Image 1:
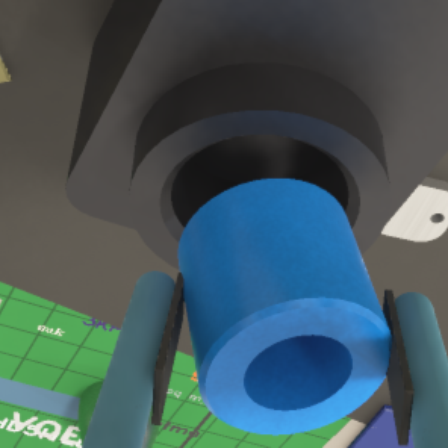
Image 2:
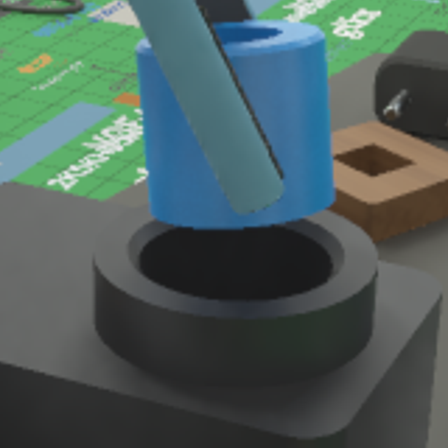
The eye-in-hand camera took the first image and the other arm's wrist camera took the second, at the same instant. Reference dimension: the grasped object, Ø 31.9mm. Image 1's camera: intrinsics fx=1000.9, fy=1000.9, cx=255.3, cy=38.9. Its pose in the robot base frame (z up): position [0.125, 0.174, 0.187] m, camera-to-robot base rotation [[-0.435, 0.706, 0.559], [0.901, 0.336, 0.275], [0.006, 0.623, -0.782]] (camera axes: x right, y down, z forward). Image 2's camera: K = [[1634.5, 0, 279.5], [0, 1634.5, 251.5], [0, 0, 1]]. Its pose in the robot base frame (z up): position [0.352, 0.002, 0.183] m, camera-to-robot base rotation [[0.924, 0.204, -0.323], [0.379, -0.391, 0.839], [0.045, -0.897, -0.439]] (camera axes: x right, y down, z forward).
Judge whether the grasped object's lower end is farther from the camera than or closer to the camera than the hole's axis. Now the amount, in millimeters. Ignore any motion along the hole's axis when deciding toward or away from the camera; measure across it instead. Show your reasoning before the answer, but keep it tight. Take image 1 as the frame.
Image 1: leading end at (264, 245), hole at (260, 206)
Image 2: leading end at (242, 203), hole at (236, 250)
Let g be the gap along the axis, d the offset away from image 1's camera, and s the offset to the right in image 1
s ≈ 0.7 mm
In image 1 it looks 7.1 mm out along the axis: 0.74 g + 0.67 d = 7.1
In image 2 it looks 0.7 mm across the axis (right is positive): 1.0 d - 0.07 s = 0.7
Solving: g = 8.9 mm, d = 0.7 mm
Final answer: Farther, 0.7 mm
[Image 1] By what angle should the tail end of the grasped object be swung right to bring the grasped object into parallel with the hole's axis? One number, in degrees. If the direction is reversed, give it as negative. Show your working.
Leading end at (264, 245)
20 mm back along its center line: (287, 330)
If it were straight, that would be at (266, 339)
The difference has a component of 21.1 px right
At about 6.0 px/mm, that's 21.1 / 6.0 = 3.5 mm
Its tail end leans asin(3.5 / 20) = 10° that way, so its leading end points left
Final answer: -10
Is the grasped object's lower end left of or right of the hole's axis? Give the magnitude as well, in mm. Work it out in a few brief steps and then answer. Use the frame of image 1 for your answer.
Leading end at (264, 245), hole at (260, 206)
Gap along the axis ≈ 8.8 mm
Pushed straight in, it lands at (263, 209)
Its miss has a component of 3.8 px right
Scale that way ≈ 5.28 px/mm
Offset = 3.8 / 5.28 = 0.7 mm
Final answer: Right, 0.7 mm
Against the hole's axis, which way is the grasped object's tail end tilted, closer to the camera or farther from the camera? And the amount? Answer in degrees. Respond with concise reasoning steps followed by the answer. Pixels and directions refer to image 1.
If it were straight, the grasped object would be seen about 50° from end-on
It's seen about 45° from end-on
Its tail end leans 50 - 45 = 5° closer to the camera, so its leading end points farther from the camera
Final answer: Closer, 5 degrees
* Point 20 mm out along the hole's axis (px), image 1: (261, 293)
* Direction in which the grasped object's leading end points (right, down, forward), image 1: [-0.18, -0.53, 0.83]
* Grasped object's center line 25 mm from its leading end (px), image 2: (231, 59)
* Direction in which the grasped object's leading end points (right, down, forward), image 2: [0.07, 0.96, 0.28]
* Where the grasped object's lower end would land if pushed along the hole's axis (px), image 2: (240, 248)
